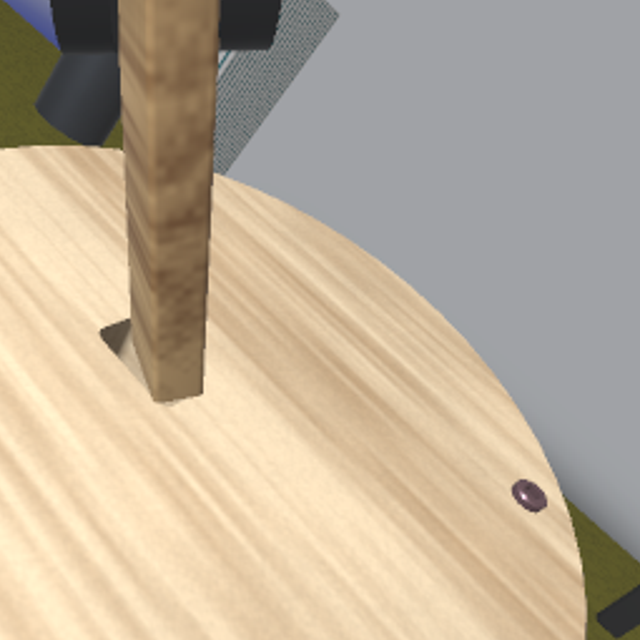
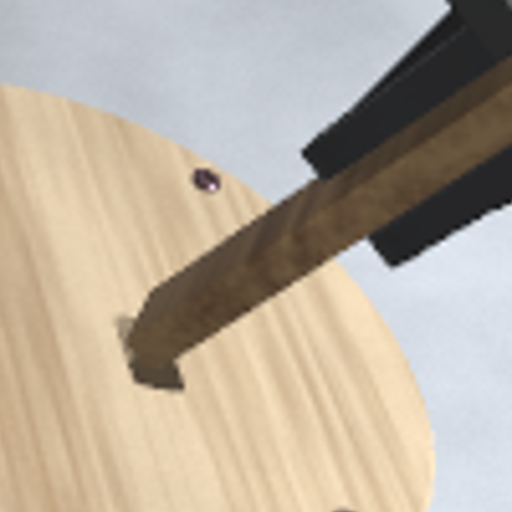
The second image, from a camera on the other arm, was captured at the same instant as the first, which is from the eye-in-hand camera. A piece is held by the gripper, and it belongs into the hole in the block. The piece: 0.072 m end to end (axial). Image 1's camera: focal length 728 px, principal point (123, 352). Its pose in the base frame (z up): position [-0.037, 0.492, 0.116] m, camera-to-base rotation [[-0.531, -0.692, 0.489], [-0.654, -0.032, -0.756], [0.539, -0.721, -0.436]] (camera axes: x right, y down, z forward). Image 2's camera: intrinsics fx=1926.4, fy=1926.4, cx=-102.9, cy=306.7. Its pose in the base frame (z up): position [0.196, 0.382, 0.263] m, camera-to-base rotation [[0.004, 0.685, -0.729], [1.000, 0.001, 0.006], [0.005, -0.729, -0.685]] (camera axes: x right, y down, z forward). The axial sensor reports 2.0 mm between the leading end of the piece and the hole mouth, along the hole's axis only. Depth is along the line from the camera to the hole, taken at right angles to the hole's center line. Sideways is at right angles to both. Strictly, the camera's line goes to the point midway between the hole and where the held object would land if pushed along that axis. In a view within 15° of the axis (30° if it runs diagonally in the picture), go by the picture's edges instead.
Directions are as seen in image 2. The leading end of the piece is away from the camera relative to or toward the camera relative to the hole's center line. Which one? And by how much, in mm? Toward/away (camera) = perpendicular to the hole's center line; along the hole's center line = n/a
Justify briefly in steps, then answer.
Image 2: tip at (153, 330), hole at (148, 352)
Image 1: tip at (166, 364), hole at (150, 359)
Let g be the gap along the axis, d the offset away from image 2's camera, and s the offset to the right in image 2
s ≈ -1.0 mm
In image 2 it looks 3.0 mm out along the axis: 0.81 g + 0.58 d = 3.0
In image 1 it looks 0.3 mm out along the axis: 0.74 g - 0.59 d - 0.32 s = 0.3
Solving: g = 1.9 mm, d = 2.5 mm
So: Away, 2.5 mm
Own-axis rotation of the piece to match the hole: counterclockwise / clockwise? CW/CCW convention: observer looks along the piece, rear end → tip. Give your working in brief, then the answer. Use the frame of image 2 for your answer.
Across its tip, its midline runs from (137, 315) to (169, 345)
Matched to the hole, that would run from (136, 324) to (171, 337)
So it's rolled about 29° clockwise
So: Counterclockwise
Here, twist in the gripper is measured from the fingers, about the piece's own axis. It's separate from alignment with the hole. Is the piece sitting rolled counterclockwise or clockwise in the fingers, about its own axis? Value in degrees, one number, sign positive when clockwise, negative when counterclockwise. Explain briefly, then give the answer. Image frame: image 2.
Across its tip, its midline runs from (137, 315) to (169, 345)
Square in the fingers, that would run from (140, 312) to (167, 348)
So it's rolled about 15° counterclockwise
So: -15
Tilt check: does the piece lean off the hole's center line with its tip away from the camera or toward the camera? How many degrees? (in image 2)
Away, 7 degrees
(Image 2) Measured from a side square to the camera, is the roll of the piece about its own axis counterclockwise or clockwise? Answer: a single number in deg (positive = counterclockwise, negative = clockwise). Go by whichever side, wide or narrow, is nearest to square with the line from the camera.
20
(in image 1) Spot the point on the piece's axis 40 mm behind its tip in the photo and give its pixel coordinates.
(165, 35)
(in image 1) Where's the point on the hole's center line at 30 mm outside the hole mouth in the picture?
(253, 166)
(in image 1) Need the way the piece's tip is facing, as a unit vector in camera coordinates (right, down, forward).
[0.04, 0.74, 0.67]
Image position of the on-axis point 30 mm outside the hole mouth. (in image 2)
(244, 188)
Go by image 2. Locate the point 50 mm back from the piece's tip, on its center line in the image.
(425, 149)
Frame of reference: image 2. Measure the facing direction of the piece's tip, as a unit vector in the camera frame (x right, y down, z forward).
[-0.56, 0.44, 0.70]
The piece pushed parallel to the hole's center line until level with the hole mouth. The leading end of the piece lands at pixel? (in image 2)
(148, 340)
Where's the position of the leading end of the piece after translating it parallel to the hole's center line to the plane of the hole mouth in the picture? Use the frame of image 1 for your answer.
(160, 375)
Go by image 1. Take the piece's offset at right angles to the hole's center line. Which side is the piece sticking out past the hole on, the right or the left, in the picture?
right
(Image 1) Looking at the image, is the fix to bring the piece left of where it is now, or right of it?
The fix is to bring it left.
